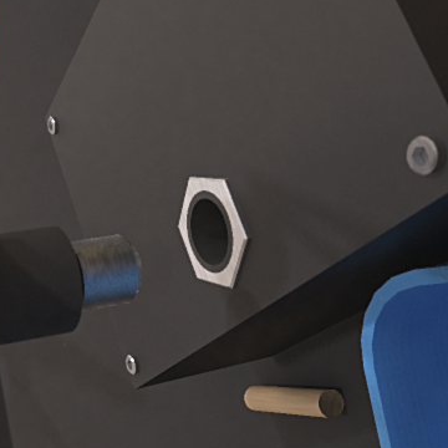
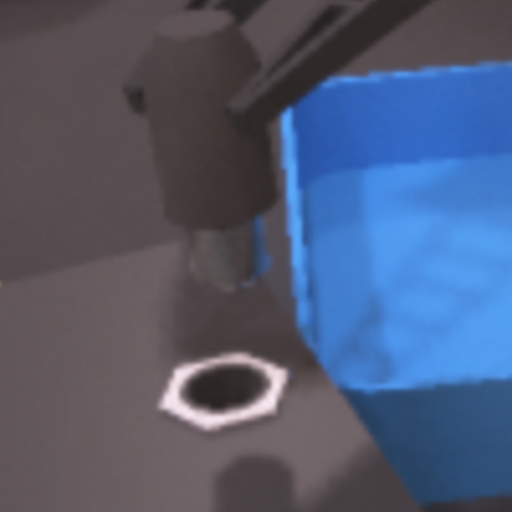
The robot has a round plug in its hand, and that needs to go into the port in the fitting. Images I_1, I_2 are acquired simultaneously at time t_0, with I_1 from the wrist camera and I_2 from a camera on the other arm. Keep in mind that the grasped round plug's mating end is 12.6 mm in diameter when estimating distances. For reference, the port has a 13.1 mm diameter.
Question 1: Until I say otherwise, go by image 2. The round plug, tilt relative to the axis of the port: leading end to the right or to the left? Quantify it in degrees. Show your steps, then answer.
Leading end at (233, 278)
30 mm back along its center line: (206, 113)
If it were straight, that would be at (213, 115)
The difference has a component of 6.5 px to the left
At about 6.22 px/mm, that's 6.5 / 6.22 = 1.0 mm
Its rear end leans asin(1.0 / 30) = 2° that way, so its leading end points to the right
=> 2° right
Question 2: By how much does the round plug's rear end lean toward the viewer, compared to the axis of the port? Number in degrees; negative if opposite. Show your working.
Leading end at (233, 278)
30 mm back along its center line: (206, 113)
If it were straight, that would be at (213, 115)
The difference has a component of 2.6 px away from the viewer
At about 2.54 px/mm, that's 2.6 / 2.54 = 1.0 mm
Its rear end leans asin(1.0 / 30) = 2° that way, so its leading end points toward the viewer
=> -2
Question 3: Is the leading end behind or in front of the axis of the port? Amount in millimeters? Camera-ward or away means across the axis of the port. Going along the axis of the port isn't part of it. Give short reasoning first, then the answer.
Image 2: leading end at (233, 278), port at (224, 387)
Image 1: leading end at (130, 267), port at (208, 232)
Let g be the gap along the axis, d the offset away from image 2's camera, and s the offset to the right in image 2
s ≈ 3.9 mm
In image 2 it looks 17.9 mm out along the axis: 0.84 g + 0.54 d = 17.9
In image 1 it looks 14.4 mm out along the axis: 0.86 g - 0.5 d - 0.05 s = 14.4
Solving: g = 19.0 mm, d = 3.5 mm
=> 3.5 mm behind
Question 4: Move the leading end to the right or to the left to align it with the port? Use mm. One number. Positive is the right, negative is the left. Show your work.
Leading end at (233, 278), port at (224, 387)
Gap along the axis ≈ 19.0 mm
Pushed straight in, it lands at (245, 373)
Its miss has a component of 22.5 px to the right
Scale that way ≈ 5.79 px/mm
Offset = 22.5 / 5.79 = 3.9 mm
=> -3.9
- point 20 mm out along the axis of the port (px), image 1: (113, 251)
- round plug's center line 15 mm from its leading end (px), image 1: (54, 280)
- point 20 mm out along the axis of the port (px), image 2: (210, 286)
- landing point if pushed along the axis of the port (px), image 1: (223, 248)
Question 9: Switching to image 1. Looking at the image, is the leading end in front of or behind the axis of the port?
in front
